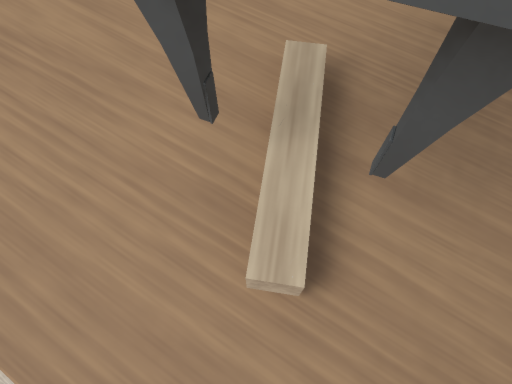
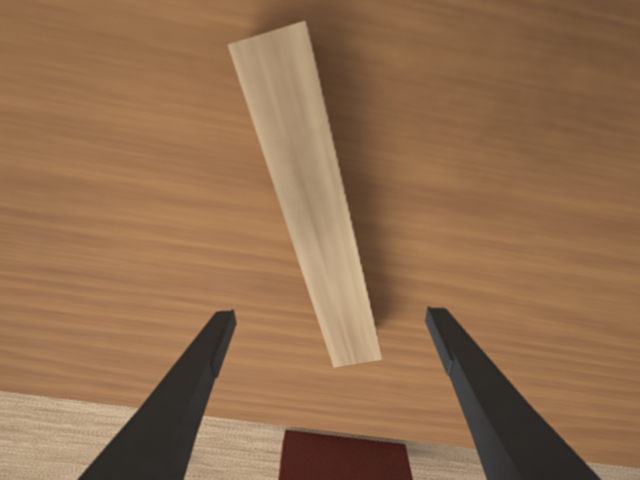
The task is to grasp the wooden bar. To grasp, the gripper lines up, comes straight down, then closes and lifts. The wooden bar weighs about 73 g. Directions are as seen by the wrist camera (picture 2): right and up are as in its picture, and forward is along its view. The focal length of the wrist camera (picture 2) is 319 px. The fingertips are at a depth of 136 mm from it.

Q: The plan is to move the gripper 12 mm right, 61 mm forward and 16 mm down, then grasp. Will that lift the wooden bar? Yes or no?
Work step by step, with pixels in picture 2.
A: Open fingertips: [280, 318] and [411, 316]
Their height above the table: 6 mm
Way in: clear.
The fingers overlap it by 19 mm from their tips.
Width at the pads: 30 mm
Once gripped, the pads press on it about 10° from head-on.
Weight: about 73 g
Center of mass: [323, 228], 66 mm horizontally from the middle of where it's gripped
The pads can hold that.
Answer: Yes

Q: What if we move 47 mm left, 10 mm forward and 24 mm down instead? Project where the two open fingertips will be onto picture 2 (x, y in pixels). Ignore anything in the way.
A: [139, 364] and [314, 362]

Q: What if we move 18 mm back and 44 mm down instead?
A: [223, 445] and [441, 444]
